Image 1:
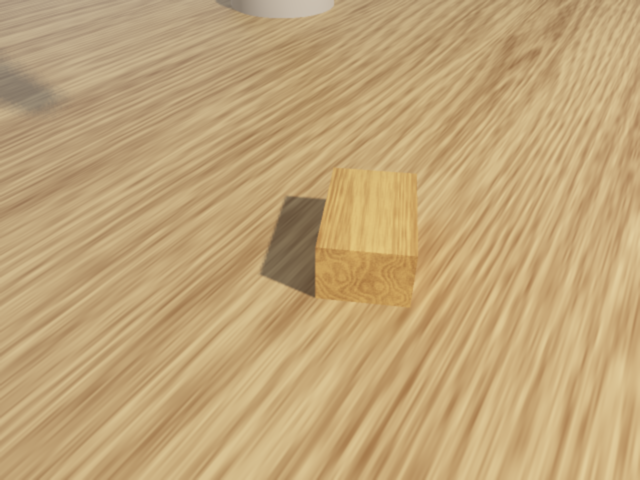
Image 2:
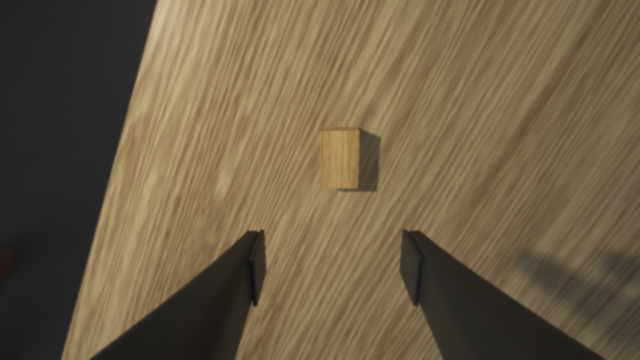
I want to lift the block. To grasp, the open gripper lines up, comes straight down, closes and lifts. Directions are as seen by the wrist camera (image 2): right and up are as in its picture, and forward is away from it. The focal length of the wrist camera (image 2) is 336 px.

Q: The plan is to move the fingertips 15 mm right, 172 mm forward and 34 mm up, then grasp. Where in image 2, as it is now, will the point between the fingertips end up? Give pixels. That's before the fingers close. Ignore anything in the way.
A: (342, 171)

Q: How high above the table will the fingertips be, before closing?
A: 10 mm

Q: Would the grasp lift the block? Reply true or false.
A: true

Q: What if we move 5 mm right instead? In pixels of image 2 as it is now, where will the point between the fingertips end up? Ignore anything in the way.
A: (345, 250)

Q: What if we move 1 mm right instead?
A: (335, 250)
